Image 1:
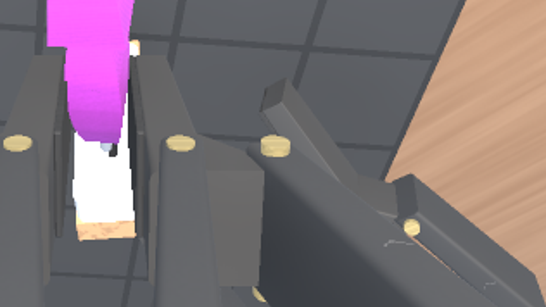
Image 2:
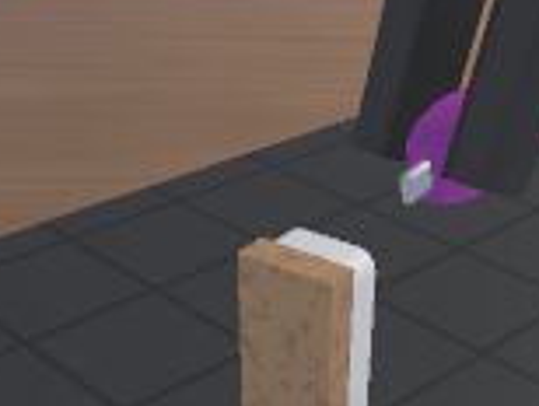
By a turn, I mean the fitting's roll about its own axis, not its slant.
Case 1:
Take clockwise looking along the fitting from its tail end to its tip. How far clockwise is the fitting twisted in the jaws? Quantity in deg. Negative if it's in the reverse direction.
8.0
